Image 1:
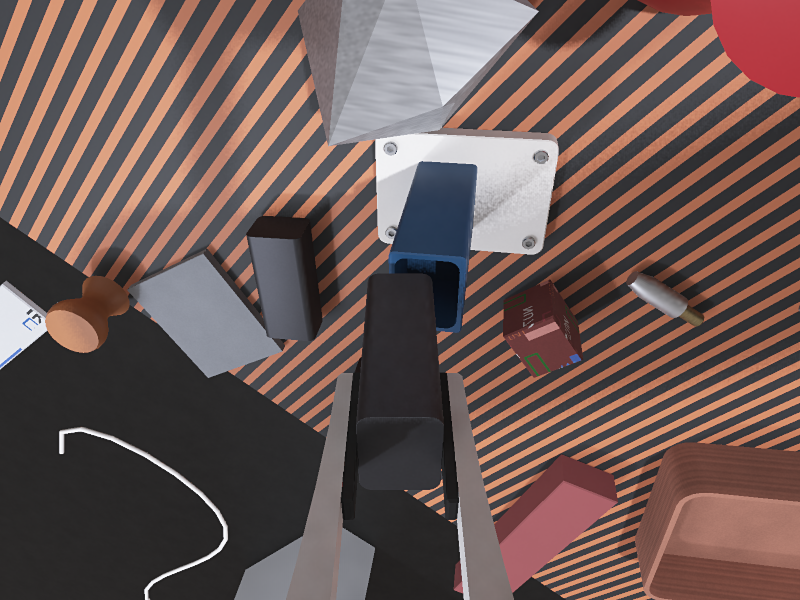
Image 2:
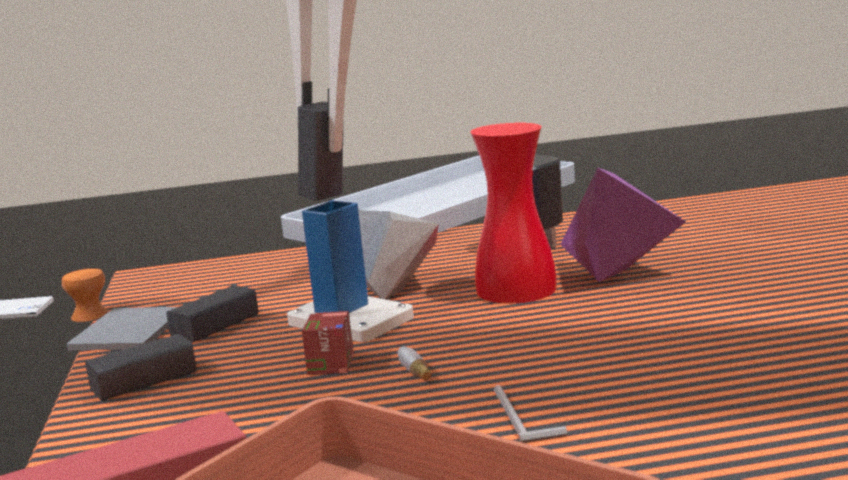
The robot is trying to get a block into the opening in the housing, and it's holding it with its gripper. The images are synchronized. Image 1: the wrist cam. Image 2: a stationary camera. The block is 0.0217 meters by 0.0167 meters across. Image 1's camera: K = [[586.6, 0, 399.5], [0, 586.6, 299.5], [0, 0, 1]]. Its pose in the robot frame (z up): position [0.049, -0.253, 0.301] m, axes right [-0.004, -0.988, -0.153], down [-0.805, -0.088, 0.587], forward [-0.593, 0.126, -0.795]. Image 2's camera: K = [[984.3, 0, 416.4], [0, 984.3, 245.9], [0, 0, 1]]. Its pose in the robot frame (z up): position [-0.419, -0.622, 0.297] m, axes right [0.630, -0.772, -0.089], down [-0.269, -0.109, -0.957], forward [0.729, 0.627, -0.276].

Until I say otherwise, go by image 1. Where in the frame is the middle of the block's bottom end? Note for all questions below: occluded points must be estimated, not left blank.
[399, 307]

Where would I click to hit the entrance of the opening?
[426, 294]

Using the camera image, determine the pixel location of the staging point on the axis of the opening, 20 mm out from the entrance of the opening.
[416, 341]

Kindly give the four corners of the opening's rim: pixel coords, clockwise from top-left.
[394, 257], [460, 262], [455, 329], [394, 323]

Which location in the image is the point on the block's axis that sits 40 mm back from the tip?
[399, 419]

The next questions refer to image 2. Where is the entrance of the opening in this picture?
[329, 206]

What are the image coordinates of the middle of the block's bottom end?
[320, 193]

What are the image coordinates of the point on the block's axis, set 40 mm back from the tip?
[320, 123]

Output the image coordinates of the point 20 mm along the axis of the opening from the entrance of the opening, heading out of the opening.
[325, 171]

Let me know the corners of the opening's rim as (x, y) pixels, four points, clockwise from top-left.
[304, 210], [332, 200], [354, 203], [326, 212]

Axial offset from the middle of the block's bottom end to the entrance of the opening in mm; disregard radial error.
6.9 mm

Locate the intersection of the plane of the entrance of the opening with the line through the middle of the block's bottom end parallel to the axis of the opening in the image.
[321, 205]

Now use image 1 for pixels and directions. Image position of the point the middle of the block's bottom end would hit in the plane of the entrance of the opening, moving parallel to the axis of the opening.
[403, 292]

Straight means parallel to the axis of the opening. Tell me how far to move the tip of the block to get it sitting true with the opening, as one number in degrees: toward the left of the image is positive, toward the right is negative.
-9°

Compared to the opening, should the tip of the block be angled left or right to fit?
Right.

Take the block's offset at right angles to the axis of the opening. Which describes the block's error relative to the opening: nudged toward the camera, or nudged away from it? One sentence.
It's nudged away from the camera.

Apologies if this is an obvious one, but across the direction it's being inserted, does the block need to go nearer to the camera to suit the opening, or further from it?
nearer

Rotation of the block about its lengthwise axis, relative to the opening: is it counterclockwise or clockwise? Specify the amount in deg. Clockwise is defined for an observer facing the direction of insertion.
0°

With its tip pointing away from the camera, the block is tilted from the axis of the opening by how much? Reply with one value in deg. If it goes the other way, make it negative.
2

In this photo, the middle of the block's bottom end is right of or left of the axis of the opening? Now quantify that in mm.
left, 6.1 mm

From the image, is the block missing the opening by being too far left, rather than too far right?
Yes

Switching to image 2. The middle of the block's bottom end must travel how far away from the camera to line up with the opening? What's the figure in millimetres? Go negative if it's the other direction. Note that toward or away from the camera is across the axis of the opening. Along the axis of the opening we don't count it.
-4.4

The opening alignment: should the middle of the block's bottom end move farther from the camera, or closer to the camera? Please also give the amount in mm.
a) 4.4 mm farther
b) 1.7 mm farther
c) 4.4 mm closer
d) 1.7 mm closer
c
